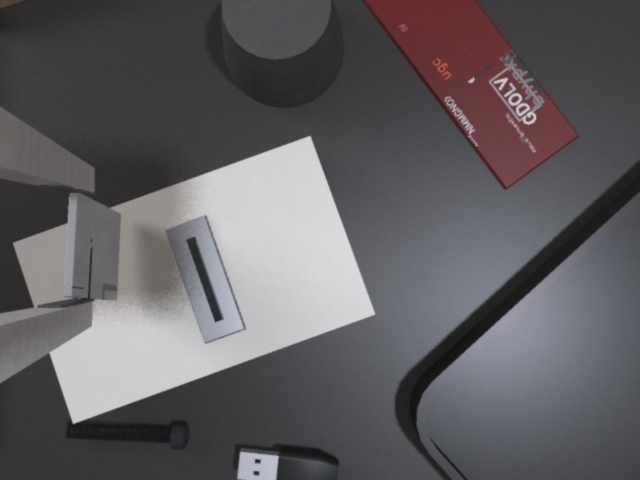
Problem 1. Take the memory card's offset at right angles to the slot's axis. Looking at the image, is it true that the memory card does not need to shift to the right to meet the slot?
No
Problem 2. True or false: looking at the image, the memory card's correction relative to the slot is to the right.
True
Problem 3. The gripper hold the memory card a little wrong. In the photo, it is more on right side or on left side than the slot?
Left side
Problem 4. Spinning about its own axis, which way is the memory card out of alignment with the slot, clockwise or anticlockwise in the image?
It's out clockwise.
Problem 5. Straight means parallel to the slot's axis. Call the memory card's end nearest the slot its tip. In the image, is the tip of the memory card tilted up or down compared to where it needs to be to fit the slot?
down
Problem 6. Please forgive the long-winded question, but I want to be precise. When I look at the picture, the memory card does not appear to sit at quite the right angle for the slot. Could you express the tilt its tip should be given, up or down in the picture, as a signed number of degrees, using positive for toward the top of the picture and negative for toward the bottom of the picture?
+3°
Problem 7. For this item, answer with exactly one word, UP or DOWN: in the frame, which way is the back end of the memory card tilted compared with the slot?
UP
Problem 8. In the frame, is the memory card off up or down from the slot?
up
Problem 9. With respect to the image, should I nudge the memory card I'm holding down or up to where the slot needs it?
down
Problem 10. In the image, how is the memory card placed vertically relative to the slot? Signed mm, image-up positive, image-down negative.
+6 mm
